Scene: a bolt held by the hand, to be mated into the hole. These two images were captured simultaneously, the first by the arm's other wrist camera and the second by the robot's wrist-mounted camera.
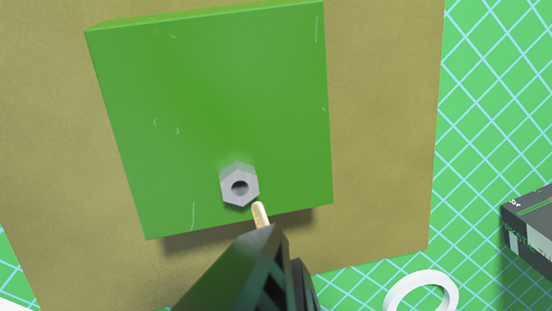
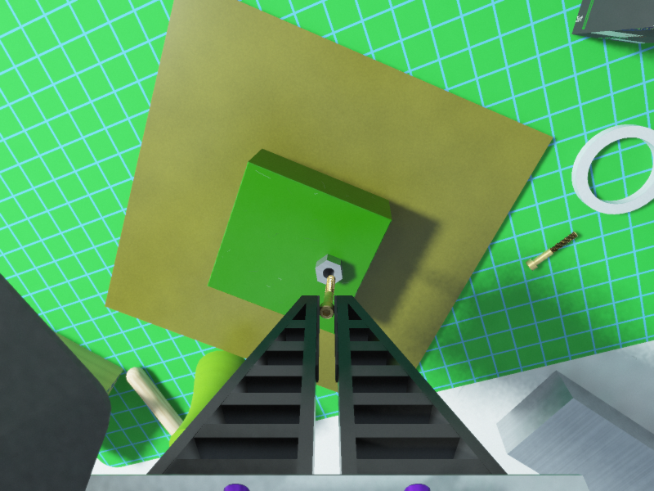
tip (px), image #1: (257, 206)
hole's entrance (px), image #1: (240, 188)
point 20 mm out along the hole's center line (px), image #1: (250, 233)
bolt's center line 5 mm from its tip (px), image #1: (260, 218)
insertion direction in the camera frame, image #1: [-0.19, -0.39, 0.90]
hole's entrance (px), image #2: (328, 273)
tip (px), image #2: (331, 278)
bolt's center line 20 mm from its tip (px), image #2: (327, 308)
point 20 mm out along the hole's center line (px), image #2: (324, 300)
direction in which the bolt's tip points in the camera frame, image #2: [0.08, -0.39, 0.92]
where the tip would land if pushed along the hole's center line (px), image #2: (333, 267)
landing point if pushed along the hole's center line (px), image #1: (251, 188)
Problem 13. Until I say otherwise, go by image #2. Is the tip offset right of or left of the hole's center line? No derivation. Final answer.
right
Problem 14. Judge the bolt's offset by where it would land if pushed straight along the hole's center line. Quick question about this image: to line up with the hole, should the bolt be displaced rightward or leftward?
It should be displaced leftward.
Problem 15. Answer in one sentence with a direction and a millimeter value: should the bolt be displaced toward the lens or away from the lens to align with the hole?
It should be displaced 2.8 mm away from the lens.
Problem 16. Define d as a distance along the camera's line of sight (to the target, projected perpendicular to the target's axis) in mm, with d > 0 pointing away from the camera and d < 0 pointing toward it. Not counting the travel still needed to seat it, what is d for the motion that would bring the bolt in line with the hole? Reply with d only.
2.8
